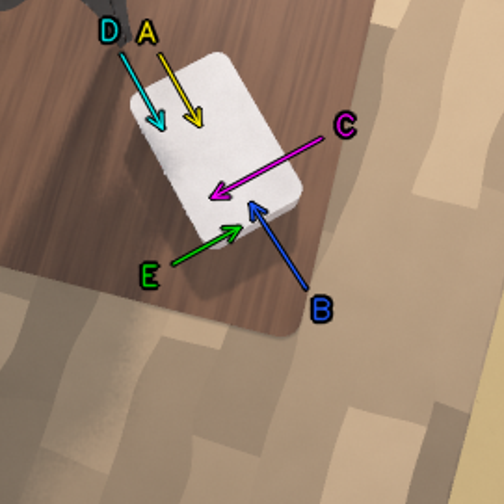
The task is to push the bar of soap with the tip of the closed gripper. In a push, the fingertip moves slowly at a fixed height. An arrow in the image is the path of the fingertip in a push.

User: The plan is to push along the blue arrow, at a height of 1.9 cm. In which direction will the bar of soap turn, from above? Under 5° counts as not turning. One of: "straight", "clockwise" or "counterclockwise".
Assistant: straight

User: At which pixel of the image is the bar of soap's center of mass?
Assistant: (215, 151)

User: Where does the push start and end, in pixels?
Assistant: From (305, 288) to (251, 203)
